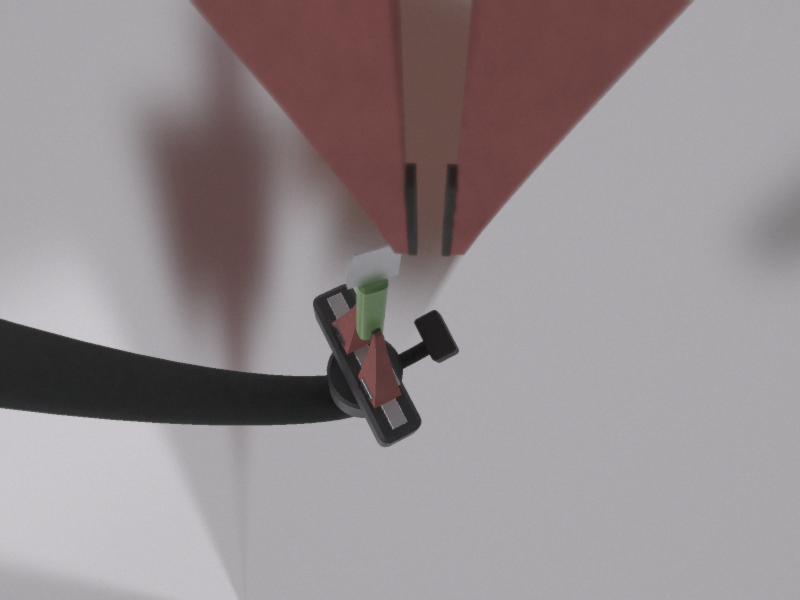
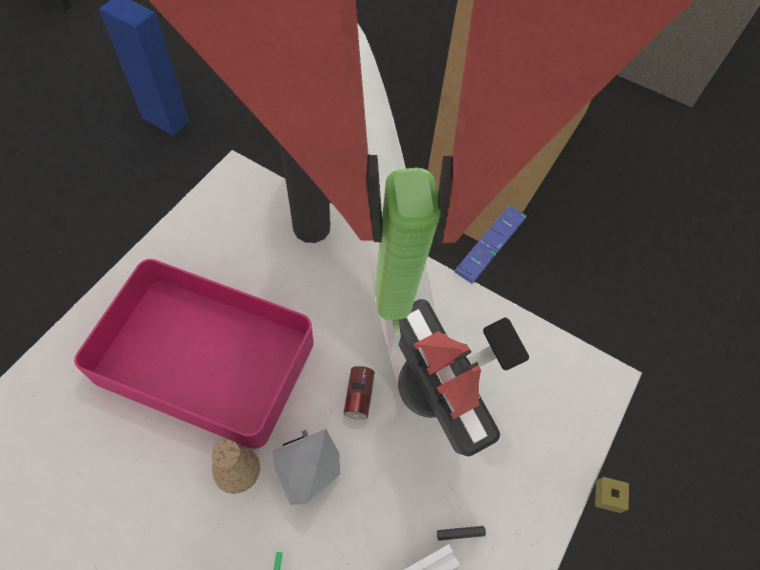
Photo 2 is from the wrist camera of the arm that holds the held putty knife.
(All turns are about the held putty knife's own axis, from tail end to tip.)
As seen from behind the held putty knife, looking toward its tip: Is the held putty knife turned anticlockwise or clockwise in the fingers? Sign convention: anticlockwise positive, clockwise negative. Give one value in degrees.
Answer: 9.0

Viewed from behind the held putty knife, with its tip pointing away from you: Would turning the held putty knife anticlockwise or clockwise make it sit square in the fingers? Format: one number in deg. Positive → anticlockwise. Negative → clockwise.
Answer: -9.0

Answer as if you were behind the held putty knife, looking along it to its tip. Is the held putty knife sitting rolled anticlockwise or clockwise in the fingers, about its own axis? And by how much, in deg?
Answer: Anticlockwise, 9.0°
